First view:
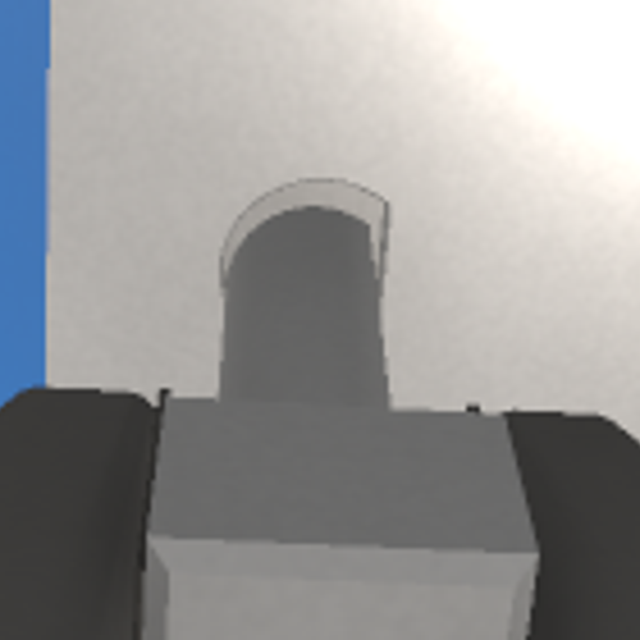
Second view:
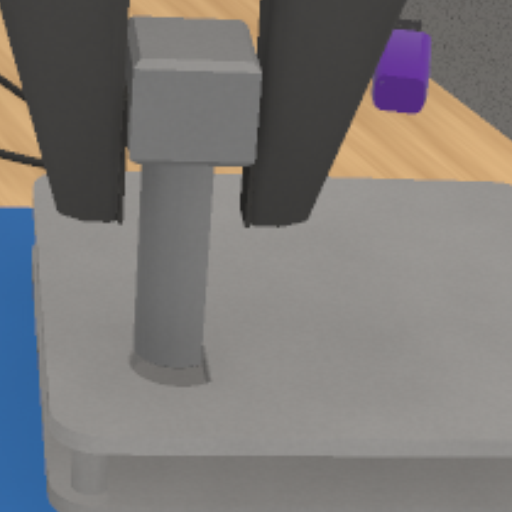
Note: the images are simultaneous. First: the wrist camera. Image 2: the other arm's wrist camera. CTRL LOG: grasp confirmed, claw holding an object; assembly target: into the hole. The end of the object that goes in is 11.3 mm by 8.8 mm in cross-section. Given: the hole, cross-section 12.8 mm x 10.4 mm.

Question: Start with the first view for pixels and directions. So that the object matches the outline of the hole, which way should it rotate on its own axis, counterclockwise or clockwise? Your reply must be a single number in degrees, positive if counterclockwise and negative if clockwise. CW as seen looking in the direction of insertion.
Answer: 0
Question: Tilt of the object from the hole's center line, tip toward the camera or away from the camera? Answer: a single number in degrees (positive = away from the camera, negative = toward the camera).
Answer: 0
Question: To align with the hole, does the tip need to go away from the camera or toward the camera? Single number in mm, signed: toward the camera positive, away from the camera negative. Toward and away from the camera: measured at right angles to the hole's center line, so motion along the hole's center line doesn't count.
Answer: -0.1
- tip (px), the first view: (313, 285)
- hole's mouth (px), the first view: (320, 273)
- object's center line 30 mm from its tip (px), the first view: (323, 536)
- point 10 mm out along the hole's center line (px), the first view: (324, 340)
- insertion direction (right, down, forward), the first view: [-0.08, -0.40, 0.91]
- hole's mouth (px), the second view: (177, 361)
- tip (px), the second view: (174, 348)
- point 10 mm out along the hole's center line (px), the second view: (181, 296)
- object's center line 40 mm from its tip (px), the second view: (190, 69)
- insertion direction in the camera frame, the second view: [-0.10, 0.81, 0.58]
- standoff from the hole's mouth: 2.1 mm
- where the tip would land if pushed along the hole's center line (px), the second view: (173, 361)
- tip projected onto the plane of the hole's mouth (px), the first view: (313, 272)
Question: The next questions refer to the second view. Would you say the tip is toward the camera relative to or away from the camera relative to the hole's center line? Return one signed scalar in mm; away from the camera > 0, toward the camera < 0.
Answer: 0.0
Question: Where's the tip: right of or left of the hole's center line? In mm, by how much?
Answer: left, 0.5 mm
